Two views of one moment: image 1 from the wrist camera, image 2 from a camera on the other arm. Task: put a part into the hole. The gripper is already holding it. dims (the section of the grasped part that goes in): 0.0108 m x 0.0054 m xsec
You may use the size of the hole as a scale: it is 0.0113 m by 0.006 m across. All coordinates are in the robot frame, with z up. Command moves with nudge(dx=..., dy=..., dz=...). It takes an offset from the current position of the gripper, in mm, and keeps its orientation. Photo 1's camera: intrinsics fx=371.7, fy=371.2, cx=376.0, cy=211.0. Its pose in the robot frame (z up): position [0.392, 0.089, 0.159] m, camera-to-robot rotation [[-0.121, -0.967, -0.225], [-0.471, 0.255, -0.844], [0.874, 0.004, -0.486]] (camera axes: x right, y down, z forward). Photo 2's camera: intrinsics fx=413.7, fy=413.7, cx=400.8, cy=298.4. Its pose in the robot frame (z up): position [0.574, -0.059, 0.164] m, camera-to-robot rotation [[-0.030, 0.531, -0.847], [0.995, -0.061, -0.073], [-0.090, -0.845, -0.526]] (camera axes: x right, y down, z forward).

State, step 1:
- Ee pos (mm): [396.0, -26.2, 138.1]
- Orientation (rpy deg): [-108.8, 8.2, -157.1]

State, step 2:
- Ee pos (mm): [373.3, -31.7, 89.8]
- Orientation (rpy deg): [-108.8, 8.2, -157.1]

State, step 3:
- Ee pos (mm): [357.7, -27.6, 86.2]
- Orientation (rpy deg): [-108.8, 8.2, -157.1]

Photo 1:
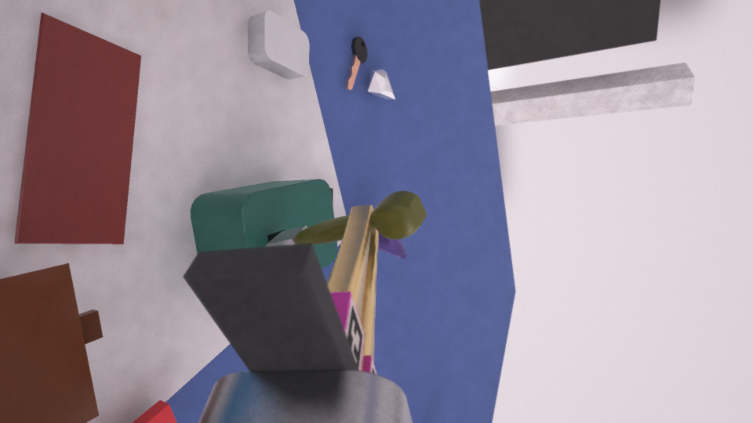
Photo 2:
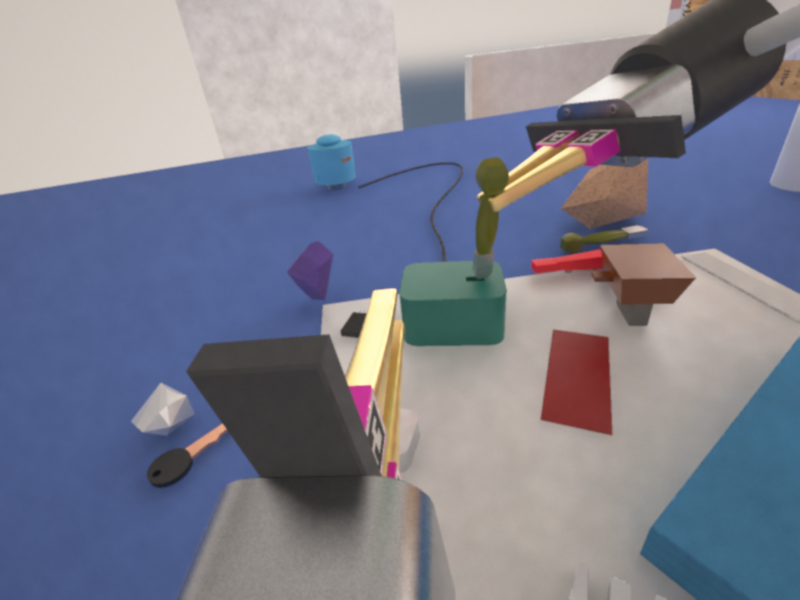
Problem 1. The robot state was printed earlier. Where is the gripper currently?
[357.7, -27.6, 86.2]
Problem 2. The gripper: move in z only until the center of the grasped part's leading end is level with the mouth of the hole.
nudge(dx=0.0, dy=0.0, dz=-0.6)
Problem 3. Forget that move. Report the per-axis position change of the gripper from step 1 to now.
[-38.3, -1.4, -51.9]
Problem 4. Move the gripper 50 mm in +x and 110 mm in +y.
nudge(dx=50.0, dy=110.0, dz=0.0)
